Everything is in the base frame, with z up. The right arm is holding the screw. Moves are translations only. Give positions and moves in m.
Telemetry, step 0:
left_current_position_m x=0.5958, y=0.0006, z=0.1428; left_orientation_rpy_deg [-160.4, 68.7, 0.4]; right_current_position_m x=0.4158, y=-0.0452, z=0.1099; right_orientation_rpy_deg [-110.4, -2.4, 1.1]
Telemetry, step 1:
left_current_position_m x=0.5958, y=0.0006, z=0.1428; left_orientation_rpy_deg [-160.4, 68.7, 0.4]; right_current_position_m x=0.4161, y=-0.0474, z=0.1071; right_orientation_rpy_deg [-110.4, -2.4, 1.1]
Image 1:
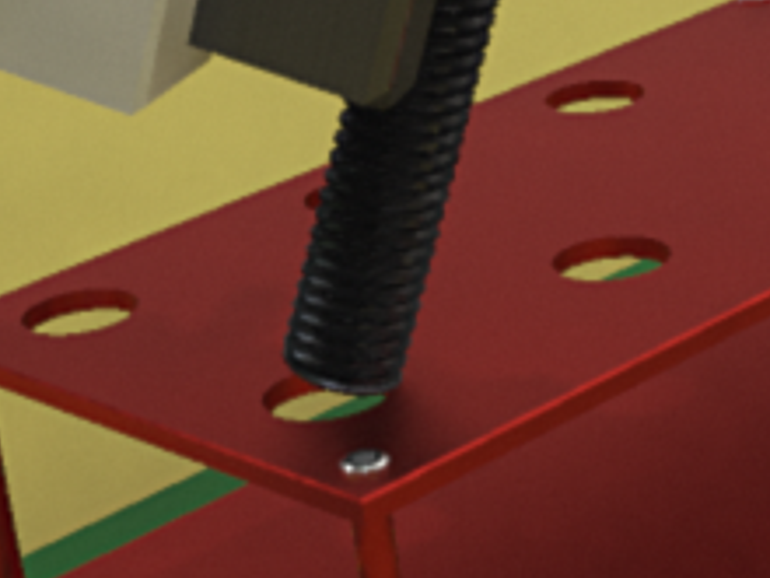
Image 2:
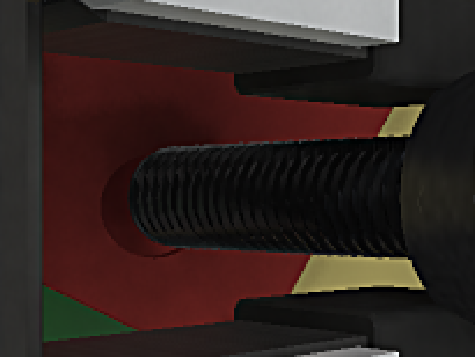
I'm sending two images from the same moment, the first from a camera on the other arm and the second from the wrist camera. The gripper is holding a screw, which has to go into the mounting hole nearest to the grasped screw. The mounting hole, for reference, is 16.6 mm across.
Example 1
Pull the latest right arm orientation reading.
[-110.4, -2.4, 1.1]
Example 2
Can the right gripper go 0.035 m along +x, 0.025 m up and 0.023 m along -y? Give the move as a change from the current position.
x=0.0350, y=-0.0230, z=0.0250
